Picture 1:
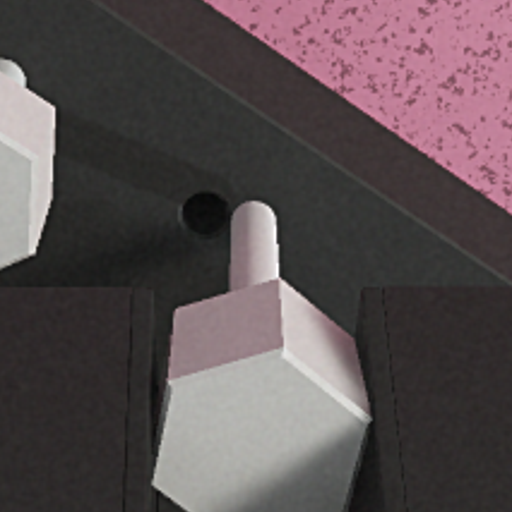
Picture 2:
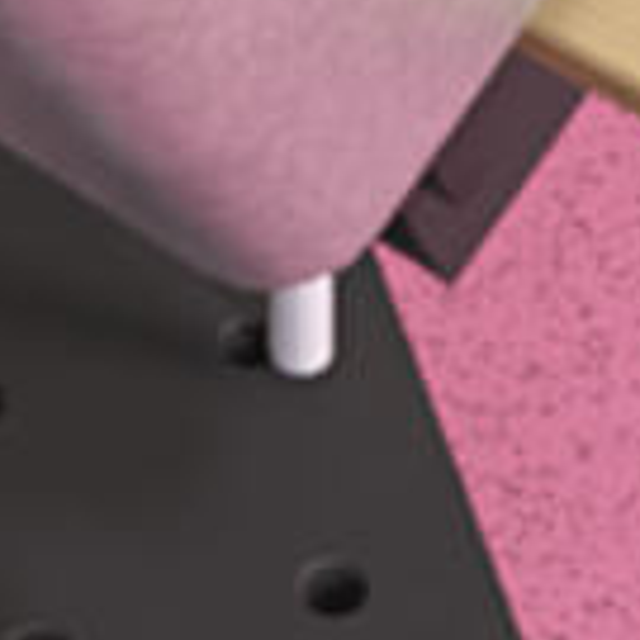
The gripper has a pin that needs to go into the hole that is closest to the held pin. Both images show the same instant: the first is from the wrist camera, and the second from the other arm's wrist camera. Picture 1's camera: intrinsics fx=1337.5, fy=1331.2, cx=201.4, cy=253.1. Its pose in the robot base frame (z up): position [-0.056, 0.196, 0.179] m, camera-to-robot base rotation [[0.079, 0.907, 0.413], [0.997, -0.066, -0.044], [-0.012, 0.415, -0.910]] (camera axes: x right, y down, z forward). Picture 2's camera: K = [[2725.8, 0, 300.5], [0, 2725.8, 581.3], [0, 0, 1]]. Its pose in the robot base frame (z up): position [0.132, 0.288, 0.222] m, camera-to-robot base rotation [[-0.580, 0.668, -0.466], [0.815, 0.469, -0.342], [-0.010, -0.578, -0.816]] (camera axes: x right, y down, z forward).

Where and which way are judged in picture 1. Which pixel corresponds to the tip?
[253, 221]

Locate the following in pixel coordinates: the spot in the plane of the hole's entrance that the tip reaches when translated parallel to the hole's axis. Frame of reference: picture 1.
[252, 212]

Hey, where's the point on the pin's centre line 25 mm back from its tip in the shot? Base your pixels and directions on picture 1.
[255, 311]

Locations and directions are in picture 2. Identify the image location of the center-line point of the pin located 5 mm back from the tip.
[300, 315]

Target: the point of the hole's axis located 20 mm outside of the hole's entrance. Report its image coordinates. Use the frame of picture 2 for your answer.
[244, 189]

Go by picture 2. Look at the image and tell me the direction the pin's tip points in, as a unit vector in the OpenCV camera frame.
[0.00, 0.61, 0.79]

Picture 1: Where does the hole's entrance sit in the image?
[204, 215]

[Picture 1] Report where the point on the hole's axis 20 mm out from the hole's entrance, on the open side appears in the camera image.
[202, 289]

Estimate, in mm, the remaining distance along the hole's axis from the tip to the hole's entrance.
2.5 mm

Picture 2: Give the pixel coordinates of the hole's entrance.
[250, 342]

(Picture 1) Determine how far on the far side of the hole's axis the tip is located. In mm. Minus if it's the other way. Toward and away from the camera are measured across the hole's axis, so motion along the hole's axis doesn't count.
-0.2

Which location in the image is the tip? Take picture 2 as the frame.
[300, 353]

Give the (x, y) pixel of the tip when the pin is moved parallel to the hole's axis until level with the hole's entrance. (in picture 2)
[300, 371]

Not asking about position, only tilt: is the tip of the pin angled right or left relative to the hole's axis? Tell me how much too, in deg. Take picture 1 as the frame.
0.8° right

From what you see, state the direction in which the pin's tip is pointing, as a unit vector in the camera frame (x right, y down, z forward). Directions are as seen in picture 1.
[0.03, -0.38, 0.92]

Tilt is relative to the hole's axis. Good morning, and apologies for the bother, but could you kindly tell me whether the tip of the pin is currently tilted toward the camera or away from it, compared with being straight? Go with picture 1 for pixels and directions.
Away
